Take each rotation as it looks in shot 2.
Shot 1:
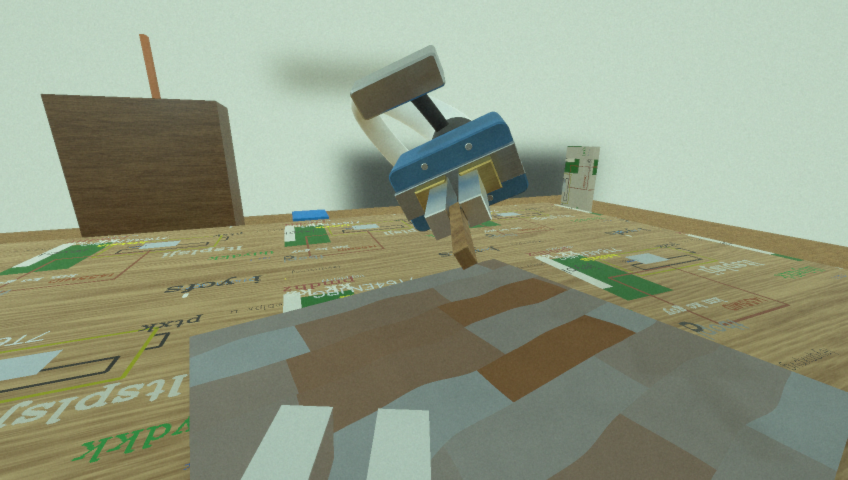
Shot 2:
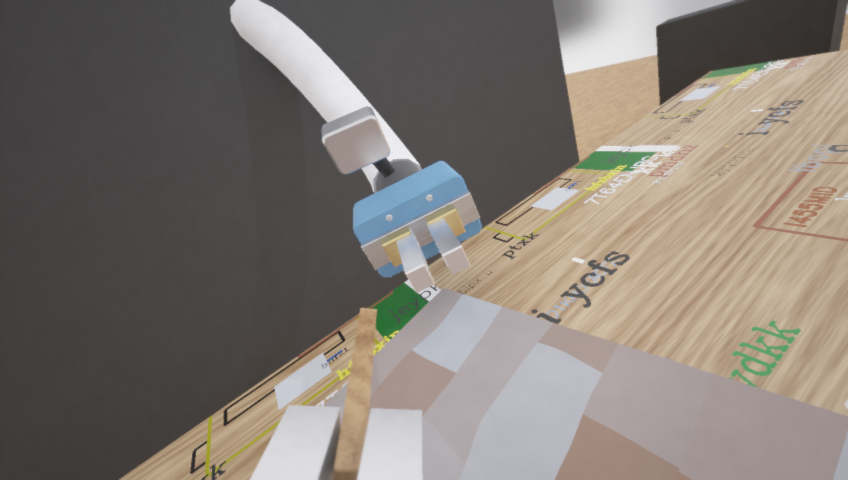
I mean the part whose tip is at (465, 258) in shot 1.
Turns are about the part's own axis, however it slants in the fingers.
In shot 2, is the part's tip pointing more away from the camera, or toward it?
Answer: away
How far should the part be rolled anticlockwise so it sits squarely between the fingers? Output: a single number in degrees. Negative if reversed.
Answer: 6
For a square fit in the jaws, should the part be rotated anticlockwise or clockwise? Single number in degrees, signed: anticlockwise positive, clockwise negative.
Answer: 6
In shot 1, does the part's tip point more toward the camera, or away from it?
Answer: toward
